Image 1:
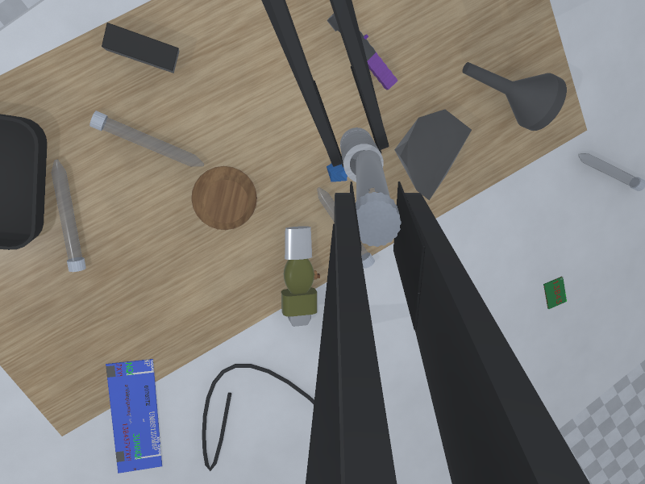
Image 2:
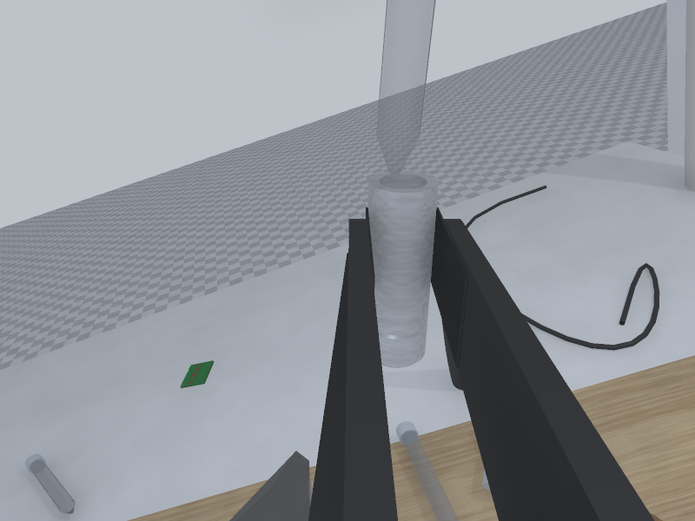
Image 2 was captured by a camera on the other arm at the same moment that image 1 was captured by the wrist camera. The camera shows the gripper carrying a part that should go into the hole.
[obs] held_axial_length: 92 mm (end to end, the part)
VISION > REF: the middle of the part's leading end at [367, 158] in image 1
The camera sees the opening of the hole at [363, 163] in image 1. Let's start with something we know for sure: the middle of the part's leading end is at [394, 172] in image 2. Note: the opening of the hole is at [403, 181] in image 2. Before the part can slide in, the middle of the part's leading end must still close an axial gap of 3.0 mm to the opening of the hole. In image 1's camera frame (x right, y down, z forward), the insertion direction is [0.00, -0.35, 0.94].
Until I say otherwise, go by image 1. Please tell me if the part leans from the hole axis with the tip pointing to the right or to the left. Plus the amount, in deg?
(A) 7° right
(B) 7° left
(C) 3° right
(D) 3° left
C
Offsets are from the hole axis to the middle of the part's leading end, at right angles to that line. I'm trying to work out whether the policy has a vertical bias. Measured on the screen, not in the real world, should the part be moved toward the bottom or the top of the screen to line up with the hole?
Bottom
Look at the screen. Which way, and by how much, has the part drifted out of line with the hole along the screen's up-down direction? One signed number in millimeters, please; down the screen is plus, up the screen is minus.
-3.2 mm
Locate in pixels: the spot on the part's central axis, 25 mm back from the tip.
[369, 170]
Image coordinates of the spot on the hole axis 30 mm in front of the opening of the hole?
[369, 179]
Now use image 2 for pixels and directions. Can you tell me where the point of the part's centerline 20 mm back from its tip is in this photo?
[402, 91]
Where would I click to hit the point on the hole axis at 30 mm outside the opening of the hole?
[409, 58]
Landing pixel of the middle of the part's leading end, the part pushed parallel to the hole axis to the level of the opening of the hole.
[393, 184]
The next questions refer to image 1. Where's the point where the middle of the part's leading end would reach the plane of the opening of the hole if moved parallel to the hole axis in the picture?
[367, 156]
